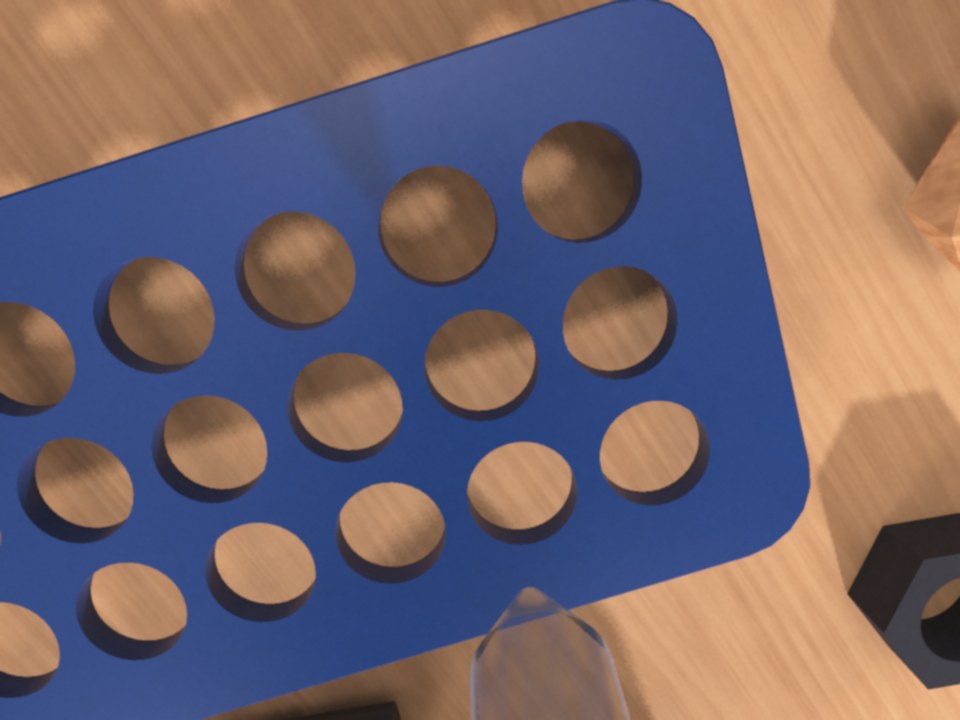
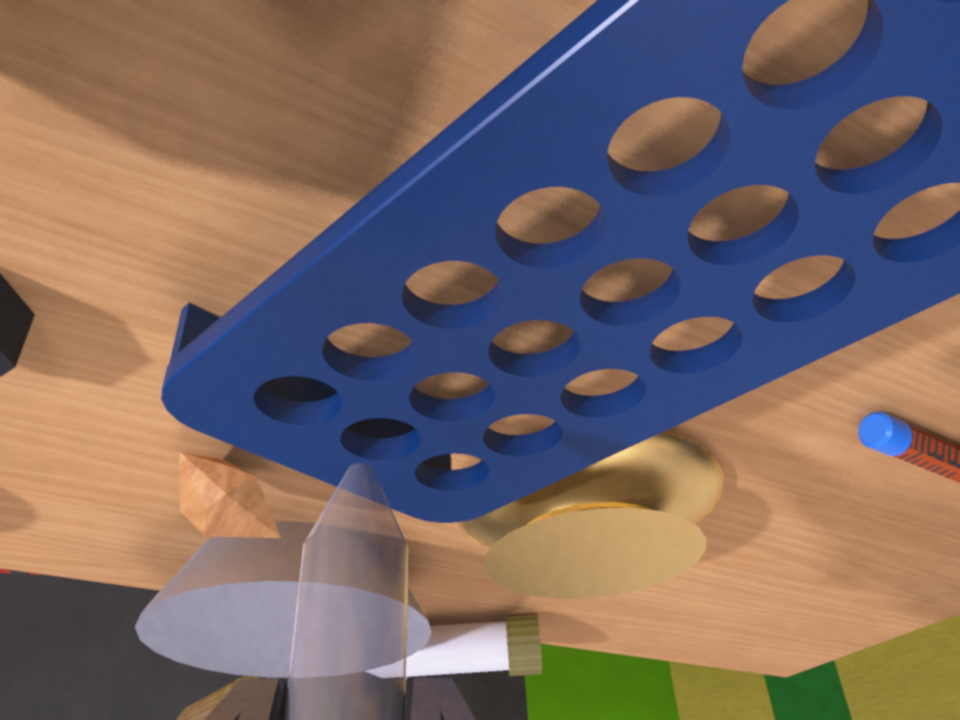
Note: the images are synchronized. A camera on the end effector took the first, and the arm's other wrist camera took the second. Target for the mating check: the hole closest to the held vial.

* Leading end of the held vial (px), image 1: (530, 601)
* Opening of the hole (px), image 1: (522, 494)
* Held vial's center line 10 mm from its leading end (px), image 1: (538, 654)
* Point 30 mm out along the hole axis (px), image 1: (547, 601)
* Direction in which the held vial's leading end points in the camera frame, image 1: [-0.03, -0.28, 0.96]
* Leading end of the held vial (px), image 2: (361, 469)
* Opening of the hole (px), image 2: (369, 353)
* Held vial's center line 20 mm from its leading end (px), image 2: (353, 595)
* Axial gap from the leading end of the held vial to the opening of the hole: 25 mm
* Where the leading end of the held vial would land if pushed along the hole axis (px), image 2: (366, 341)
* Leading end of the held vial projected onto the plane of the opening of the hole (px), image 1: (512, 512)

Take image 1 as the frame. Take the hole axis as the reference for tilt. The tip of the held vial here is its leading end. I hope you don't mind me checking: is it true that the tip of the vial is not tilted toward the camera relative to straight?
No

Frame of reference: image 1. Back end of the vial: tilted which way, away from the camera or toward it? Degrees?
Away from the camera, 2.4°

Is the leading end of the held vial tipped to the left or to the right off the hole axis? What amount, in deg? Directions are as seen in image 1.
1.3° right

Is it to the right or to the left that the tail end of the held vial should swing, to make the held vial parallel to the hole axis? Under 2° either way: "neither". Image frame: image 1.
neither

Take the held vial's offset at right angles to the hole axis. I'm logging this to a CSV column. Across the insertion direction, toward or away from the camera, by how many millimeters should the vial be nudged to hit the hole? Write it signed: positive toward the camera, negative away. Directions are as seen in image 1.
3

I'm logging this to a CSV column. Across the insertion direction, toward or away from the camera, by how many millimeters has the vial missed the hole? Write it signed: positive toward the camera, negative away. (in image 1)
-3

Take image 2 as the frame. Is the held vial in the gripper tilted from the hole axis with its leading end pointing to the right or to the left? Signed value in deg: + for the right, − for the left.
+0.8

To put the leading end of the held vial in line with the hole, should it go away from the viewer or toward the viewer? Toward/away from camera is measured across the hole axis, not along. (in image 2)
Away

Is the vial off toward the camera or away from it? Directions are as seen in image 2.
toward
